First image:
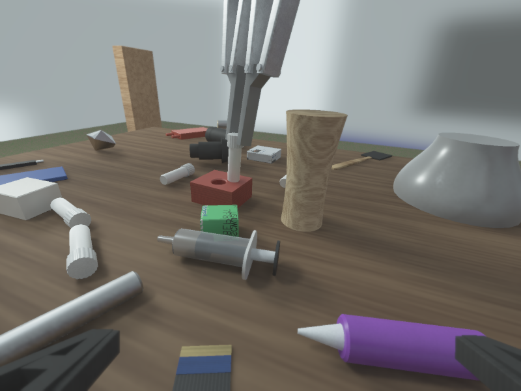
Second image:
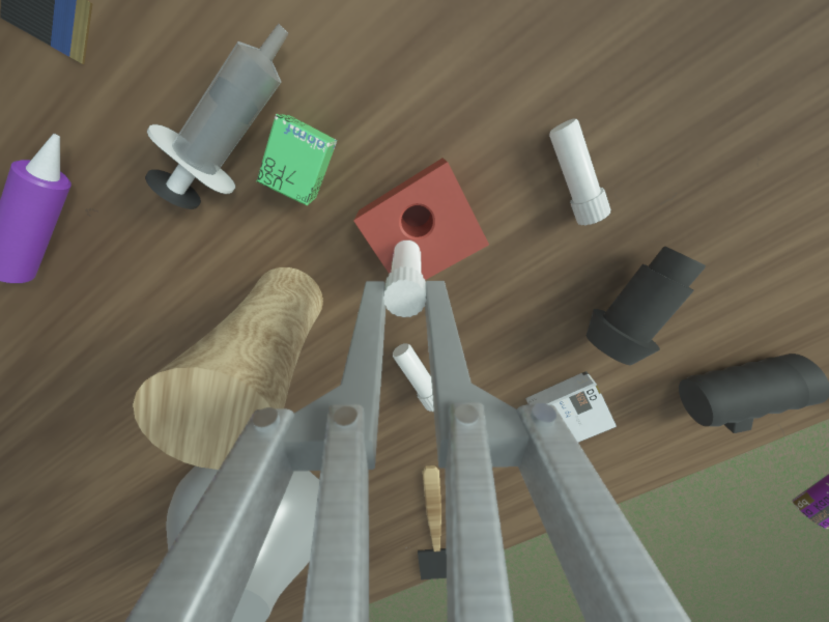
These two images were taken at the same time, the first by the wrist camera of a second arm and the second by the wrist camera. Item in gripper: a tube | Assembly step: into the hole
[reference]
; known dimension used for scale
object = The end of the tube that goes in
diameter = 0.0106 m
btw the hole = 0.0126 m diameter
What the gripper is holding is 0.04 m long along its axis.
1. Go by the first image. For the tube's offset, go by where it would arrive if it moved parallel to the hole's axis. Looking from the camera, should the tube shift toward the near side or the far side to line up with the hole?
Near side
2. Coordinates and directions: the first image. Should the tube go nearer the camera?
Yes
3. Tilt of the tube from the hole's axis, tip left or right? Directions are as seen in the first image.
left
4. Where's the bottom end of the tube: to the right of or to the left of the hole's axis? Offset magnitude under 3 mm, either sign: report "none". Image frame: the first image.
right
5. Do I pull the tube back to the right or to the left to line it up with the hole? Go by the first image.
left
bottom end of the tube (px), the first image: (233, 180)
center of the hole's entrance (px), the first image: (218, 181)
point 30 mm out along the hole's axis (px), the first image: (218, 147)
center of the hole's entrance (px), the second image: (417, 222)
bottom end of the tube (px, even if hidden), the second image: (406, 252)
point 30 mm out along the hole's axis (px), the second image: (420, 245)
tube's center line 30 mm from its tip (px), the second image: (405, 284)
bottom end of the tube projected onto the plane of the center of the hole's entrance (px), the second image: (406, 251)
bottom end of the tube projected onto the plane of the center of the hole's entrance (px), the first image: (233, 180)
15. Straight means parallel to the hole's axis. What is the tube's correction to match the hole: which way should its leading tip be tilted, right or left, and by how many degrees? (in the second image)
Left, 2 degrees
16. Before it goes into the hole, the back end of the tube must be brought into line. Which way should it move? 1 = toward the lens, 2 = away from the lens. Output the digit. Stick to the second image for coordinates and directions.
1
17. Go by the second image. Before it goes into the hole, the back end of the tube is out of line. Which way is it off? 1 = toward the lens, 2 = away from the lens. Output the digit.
2
